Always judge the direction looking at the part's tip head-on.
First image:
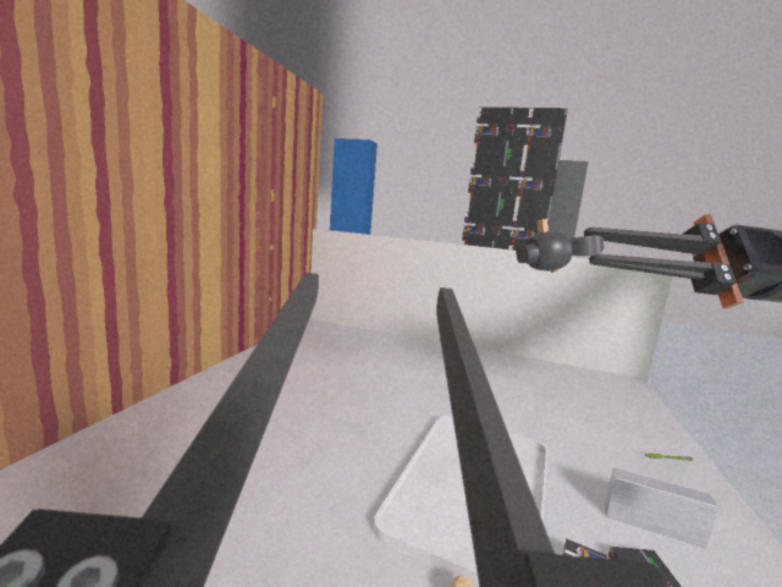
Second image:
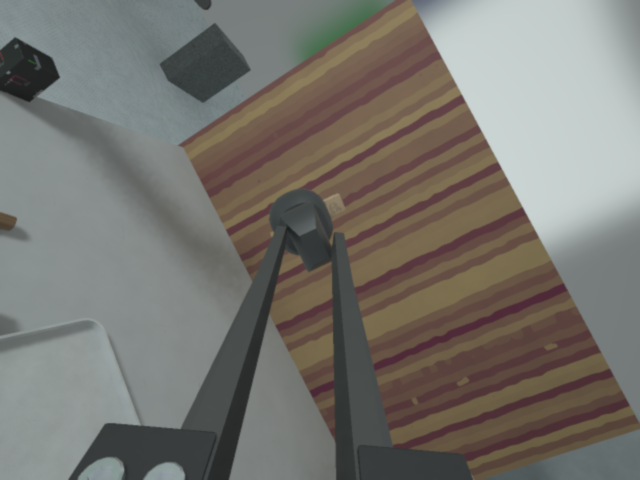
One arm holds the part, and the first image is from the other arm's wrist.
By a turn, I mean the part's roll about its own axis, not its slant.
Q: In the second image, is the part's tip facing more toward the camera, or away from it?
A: Away

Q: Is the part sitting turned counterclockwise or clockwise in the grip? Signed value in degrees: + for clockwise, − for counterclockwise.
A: 30

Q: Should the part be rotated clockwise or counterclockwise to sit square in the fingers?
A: Counterclockwise

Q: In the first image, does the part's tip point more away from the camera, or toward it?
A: Toward
